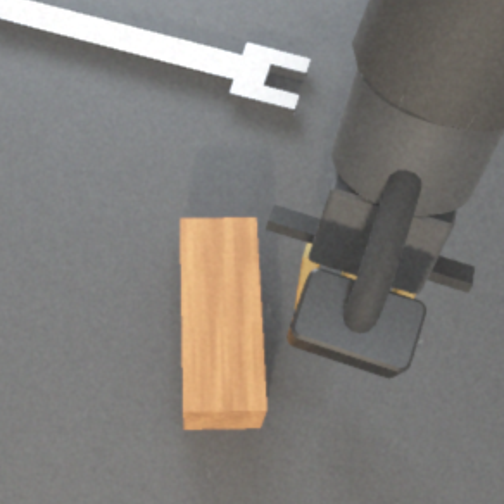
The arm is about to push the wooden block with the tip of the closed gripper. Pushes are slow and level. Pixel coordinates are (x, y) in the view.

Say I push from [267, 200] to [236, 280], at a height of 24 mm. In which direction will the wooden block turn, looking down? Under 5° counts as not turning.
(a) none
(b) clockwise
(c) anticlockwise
a
